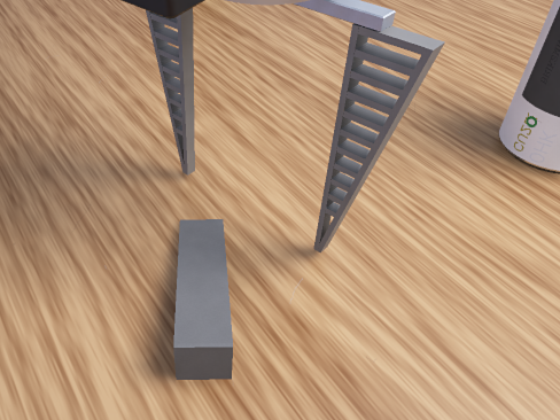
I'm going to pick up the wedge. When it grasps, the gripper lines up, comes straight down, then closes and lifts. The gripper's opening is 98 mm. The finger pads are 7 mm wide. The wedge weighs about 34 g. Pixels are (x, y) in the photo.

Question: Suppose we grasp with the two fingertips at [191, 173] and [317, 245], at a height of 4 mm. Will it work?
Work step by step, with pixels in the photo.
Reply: Way in: clear.
Between the pads: nothing. They close 19 mm to the side of it.
Answer: No
